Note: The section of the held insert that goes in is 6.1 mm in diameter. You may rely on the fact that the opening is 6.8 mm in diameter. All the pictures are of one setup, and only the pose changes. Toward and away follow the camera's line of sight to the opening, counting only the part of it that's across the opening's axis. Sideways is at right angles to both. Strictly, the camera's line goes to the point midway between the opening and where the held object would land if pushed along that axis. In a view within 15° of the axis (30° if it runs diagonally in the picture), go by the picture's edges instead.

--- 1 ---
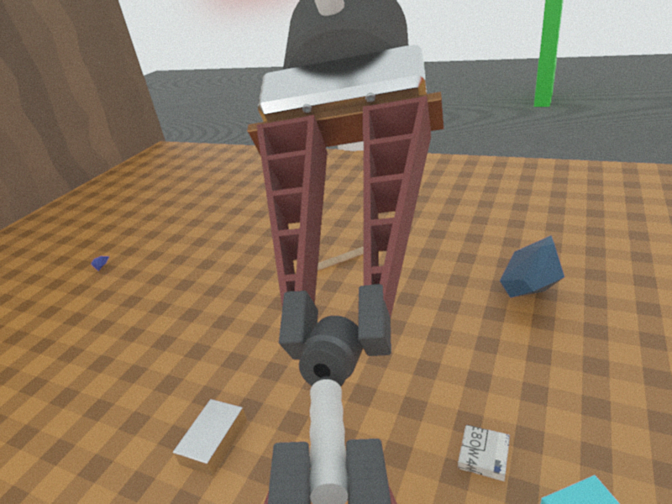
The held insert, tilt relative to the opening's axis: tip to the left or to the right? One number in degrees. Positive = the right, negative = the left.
-17
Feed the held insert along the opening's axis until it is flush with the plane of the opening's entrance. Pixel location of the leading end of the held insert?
(328, 377)

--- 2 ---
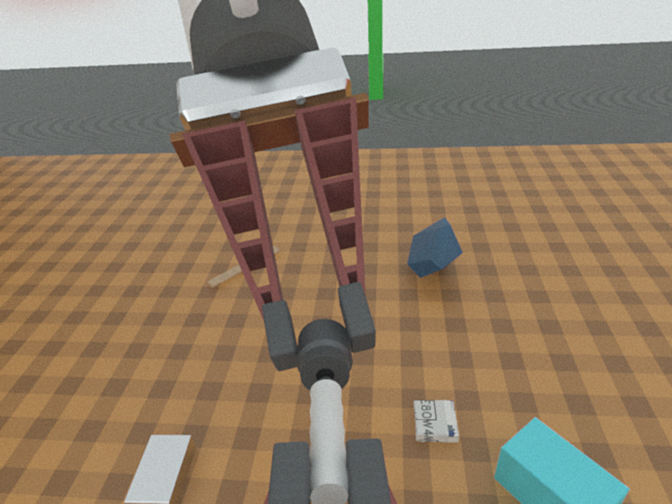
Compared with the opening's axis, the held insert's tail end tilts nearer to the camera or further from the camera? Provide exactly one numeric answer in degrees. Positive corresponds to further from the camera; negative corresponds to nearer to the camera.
0
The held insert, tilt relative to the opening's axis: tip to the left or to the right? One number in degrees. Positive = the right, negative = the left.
0
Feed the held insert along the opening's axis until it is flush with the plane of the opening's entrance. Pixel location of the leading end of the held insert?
(325, 375)

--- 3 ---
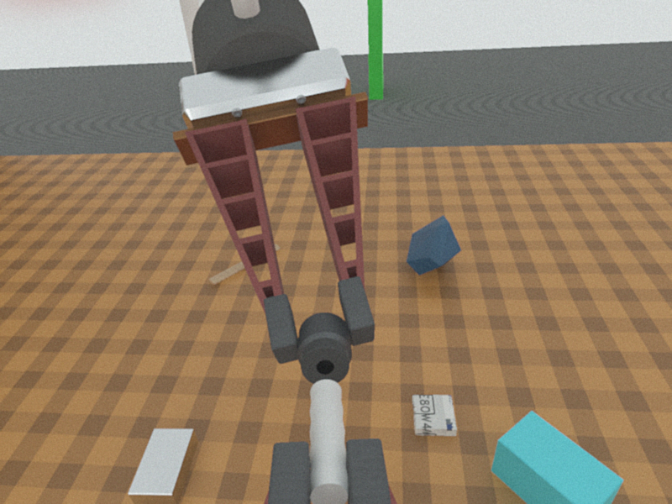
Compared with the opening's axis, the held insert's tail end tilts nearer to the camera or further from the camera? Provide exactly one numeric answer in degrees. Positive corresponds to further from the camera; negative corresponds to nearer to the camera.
0
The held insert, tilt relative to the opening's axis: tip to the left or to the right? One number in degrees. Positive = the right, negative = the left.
0
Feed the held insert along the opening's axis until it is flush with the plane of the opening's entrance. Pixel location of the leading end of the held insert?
(325, 367)

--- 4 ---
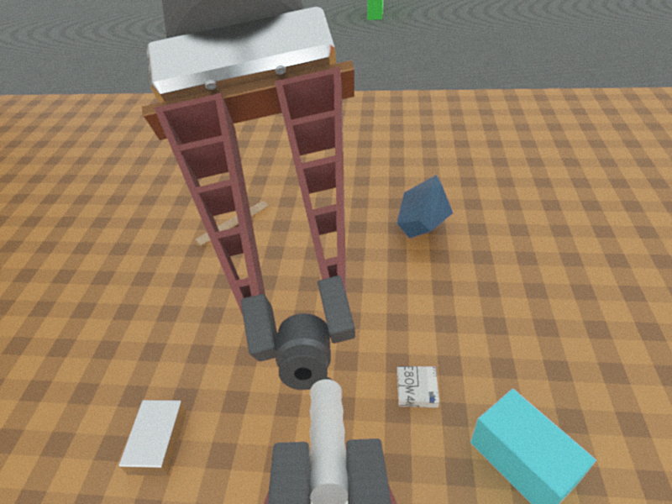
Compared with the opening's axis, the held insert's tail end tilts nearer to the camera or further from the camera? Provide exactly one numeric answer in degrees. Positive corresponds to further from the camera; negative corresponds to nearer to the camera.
-9
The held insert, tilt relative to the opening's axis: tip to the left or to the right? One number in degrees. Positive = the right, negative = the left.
0
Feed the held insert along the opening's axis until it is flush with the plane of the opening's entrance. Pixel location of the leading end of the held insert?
(325, 369)

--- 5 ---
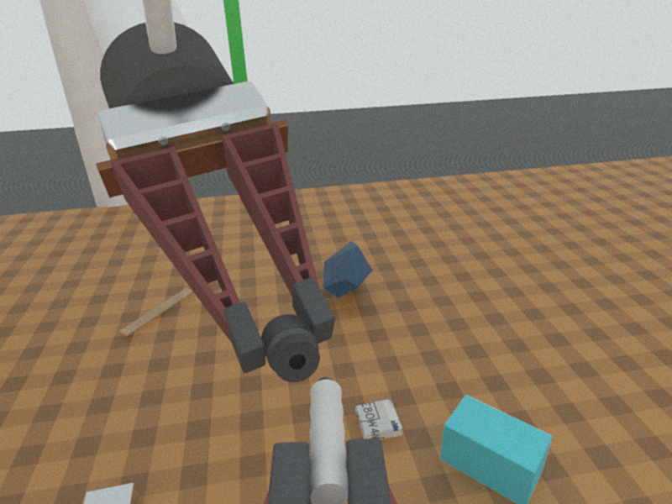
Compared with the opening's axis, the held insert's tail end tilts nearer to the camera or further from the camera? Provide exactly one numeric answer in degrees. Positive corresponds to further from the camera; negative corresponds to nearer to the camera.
1
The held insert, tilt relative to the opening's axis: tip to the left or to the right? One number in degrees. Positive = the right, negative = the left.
17
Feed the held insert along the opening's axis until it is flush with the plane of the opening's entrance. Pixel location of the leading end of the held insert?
(313, 359)

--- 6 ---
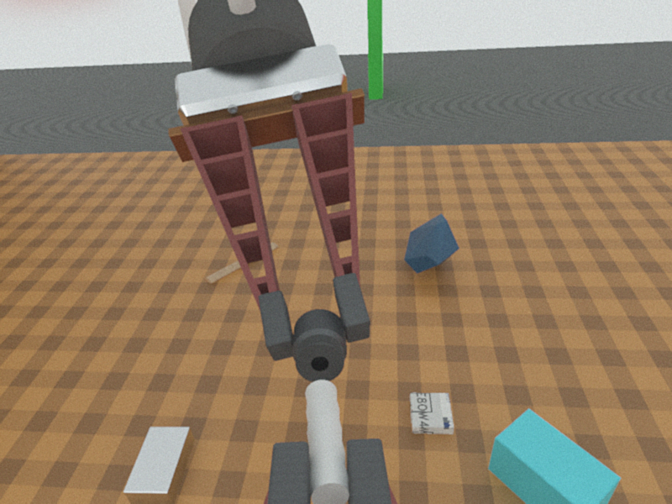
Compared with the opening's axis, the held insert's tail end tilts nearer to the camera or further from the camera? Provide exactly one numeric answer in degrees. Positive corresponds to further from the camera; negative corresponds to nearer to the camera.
0
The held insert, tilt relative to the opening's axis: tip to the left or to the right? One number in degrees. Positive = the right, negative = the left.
-3
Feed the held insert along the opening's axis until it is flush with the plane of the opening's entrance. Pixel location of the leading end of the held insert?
(320, 368)

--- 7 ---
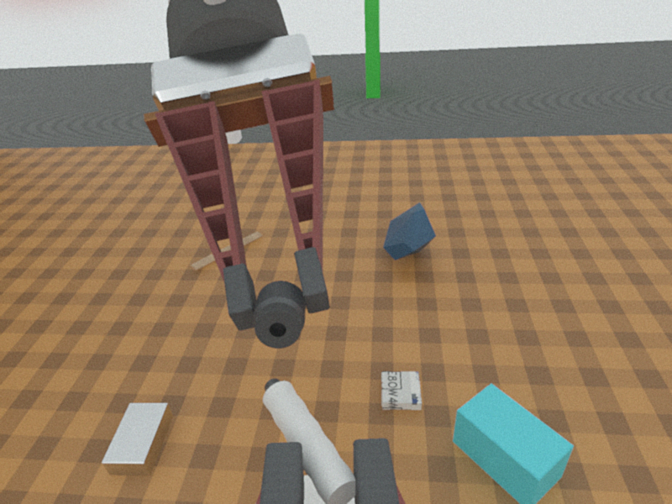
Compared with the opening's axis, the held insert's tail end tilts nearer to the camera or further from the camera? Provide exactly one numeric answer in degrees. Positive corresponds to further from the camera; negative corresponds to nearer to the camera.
2
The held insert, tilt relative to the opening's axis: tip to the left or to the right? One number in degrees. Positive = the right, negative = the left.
-29
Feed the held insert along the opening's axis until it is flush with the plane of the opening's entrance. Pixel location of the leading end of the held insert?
(278, 337)

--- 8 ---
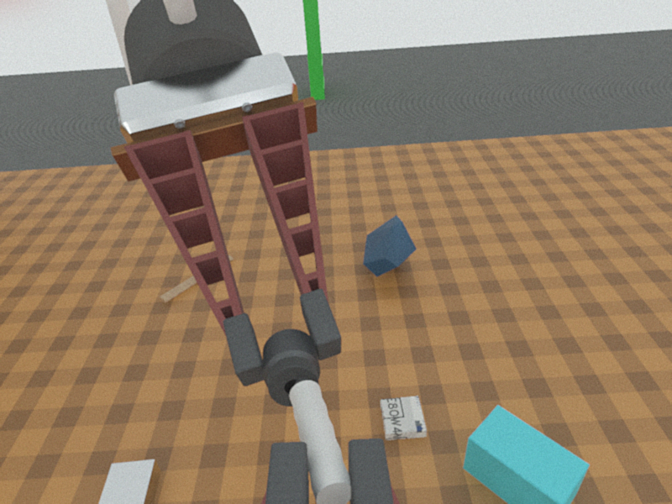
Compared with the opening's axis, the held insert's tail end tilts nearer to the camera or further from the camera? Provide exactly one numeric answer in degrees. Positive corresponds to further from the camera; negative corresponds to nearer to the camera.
1
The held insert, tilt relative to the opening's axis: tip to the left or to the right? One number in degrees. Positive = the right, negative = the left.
-5
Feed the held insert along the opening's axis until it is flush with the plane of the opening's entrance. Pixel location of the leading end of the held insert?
(302, 380)
